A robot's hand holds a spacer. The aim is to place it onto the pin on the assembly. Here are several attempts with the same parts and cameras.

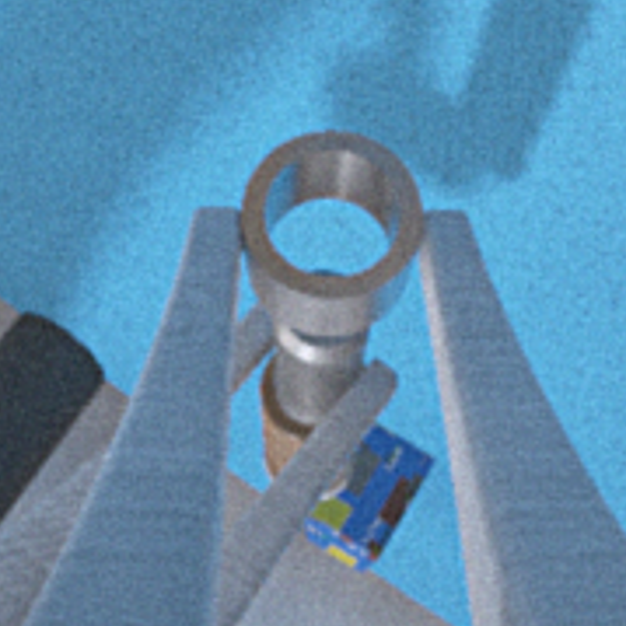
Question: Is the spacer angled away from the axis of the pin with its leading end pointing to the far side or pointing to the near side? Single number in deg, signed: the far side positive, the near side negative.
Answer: 0

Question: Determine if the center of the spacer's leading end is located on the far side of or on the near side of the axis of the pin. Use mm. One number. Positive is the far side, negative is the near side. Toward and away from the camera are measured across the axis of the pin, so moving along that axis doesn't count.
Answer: 0.0
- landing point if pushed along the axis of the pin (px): [323, 312]

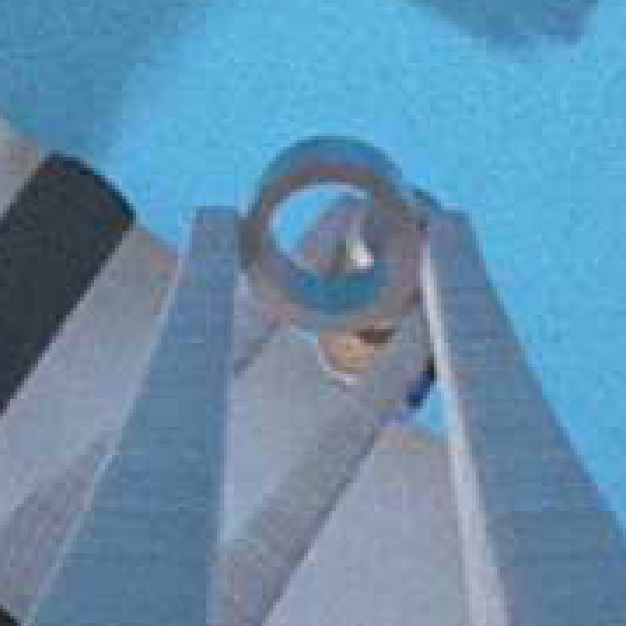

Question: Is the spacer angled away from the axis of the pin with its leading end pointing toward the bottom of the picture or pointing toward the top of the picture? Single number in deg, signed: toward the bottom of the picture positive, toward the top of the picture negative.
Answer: -29

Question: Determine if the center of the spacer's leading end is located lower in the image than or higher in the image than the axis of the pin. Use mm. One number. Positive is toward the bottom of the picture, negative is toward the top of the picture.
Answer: 0.4
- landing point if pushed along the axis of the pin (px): [330, 234]

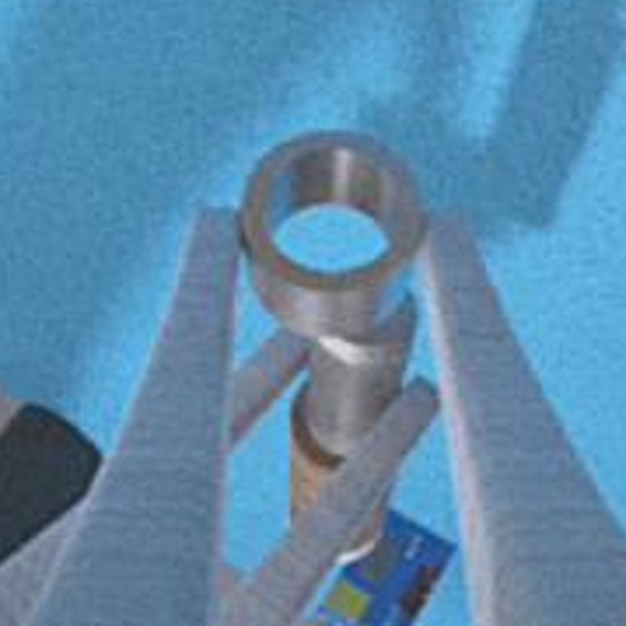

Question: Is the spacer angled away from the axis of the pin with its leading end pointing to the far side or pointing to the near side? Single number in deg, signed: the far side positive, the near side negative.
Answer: 2

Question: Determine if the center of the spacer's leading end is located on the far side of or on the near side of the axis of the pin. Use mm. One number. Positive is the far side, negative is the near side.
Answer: 2.8
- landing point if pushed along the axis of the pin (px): [327, 288]
